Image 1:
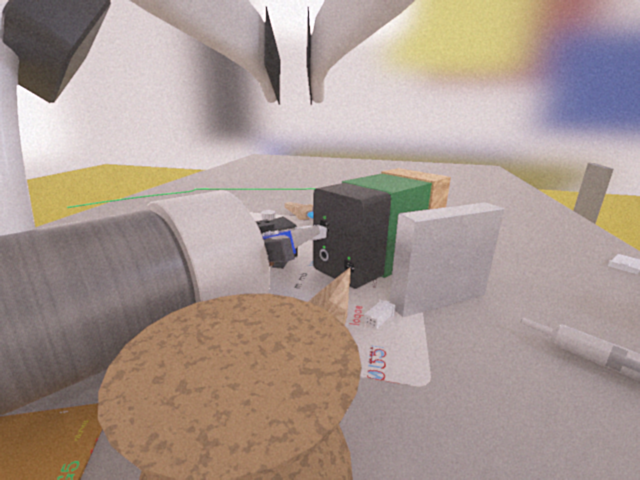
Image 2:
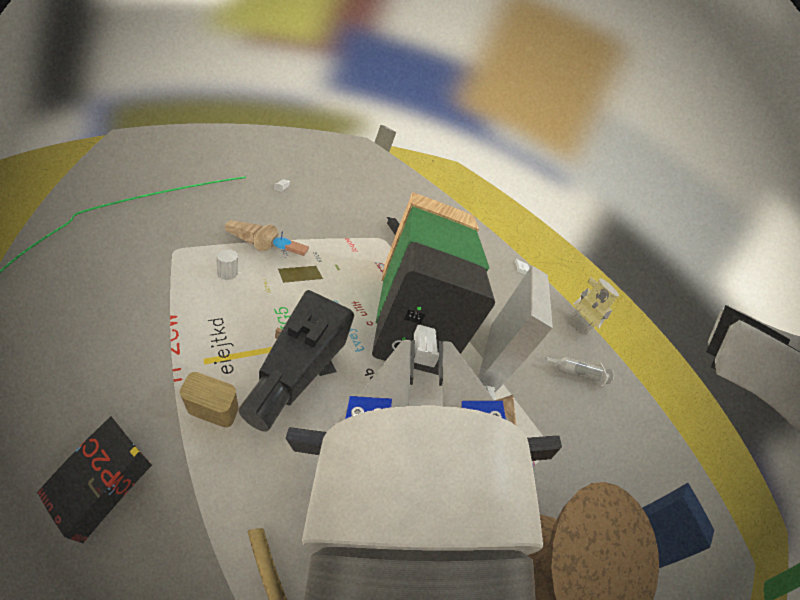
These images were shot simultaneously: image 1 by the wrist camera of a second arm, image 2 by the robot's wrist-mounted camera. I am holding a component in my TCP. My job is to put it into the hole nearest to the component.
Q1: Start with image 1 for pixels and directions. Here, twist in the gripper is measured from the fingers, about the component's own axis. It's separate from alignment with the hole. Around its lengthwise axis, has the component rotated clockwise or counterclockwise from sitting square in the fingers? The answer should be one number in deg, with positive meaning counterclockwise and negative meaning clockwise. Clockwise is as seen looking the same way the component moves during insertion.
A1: -18
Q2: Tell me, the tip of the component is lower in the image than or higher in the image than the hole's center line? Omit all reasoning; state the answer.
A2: lower
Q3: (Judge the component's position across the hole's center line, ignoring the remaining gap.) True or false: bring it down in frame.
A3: False
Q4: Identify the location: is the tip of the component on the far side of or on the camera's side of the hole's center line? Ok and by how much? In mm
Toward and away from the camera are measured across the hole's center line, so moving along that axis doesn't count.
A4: 5.1 mm to the camera's side
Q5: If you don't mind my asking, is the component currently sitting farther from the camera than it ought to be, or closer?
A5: closer
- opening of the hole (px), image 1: (324, 225)
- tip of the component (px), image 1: (321, 231)
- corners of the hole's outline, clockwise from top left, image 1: (320, 219), (329, 222), (329, 232), (320, 228)
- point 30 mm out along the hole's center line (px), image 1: (294, 234)
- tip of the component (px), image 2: (424, 331)
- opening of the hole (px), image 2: (414, 317)
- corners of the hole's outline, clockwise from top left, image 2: (408, 309), (425, 314), (420, 324), (403, 319)
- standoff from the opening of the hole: 8.7 mm
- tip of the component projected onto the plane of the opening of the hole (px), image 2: (424, 321)
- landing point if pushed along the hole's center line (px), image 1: (330, 228)
